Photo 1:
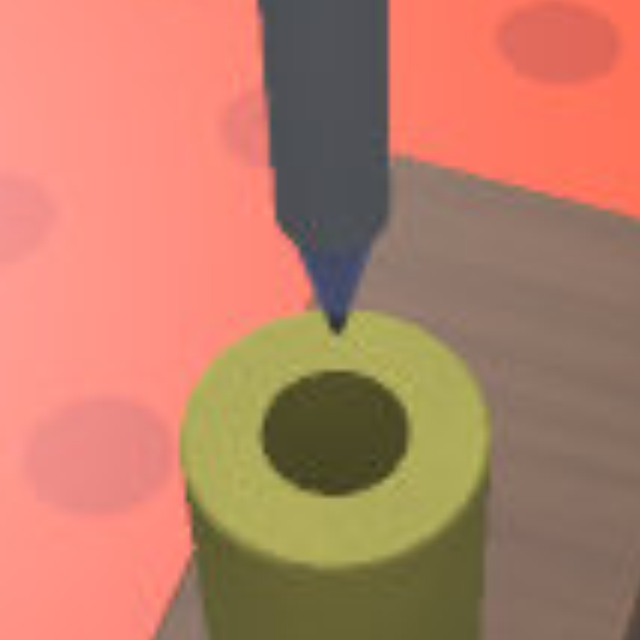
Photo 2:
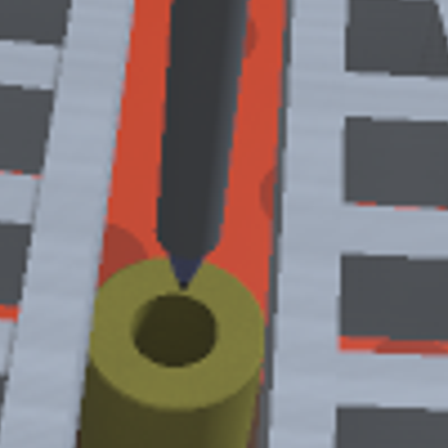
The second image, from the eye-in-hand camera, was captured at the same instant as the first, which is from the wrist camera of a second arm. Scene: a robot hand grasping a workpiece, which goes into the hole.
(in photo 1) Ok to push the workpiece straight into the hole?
Yes. It's lined up and straight, so guide it straight in.
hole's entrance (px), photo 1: (335, 431)
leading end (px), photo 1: (337, 331)
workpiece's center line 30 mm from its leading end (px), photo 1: (324, 33)
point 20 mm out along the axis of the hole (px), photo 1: (327, 267)
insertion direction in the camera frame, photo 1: [0.01, 0.62, 0.78]
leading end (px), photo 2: (183, 288)
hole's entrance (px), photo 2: (174, 330)
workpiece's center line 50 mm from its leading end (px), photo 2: (206, 44)
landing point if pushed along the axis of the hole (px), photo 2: (178, 333)
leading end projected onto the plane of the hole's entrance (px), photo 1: (341, 425)
